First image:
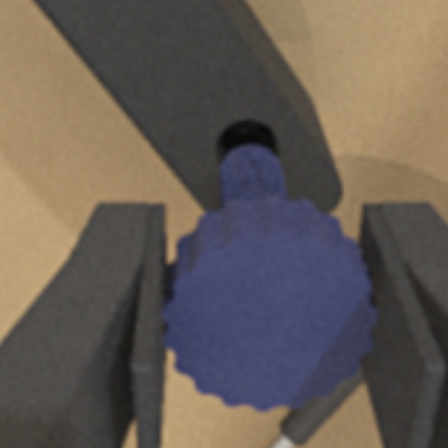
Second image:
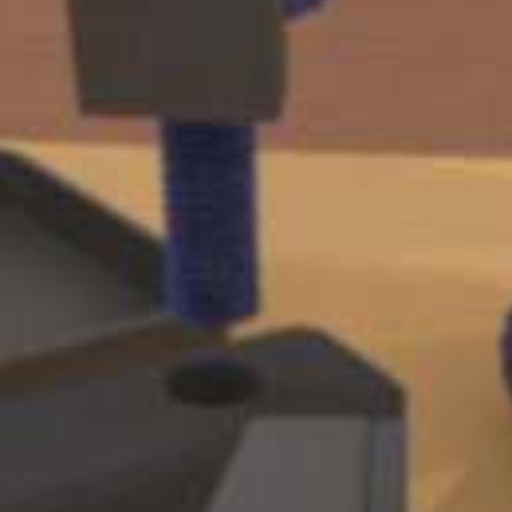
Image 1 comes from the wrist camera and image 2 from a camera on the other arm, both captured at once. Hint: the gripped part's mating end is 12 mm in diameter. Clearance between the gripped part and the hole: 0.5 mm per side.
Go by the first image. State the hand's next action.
It's lined up and straight, so push it straight in.
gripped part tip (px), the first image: (250, 174)
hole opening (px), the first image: (247, 151)
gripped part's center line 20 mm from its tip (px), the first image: (256, 225)
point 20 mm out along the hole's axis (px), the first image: (253, 195)
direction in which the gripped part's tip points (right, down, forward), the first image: [0.00, -0.54, 0.84]
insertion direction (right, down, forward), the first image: [0.00, -0.54, 0.84]
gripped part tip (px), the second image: (214, 309)
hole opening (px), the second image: (214, 383)
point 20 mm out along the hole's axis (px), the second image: (207, 235)
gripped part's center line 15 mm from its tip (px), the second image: (209, 193)
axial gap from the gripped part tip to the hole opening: 10.2 mm
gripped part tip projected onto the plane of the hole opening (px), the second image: (217, 383)
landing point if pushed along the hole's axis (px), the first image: (247, 153)
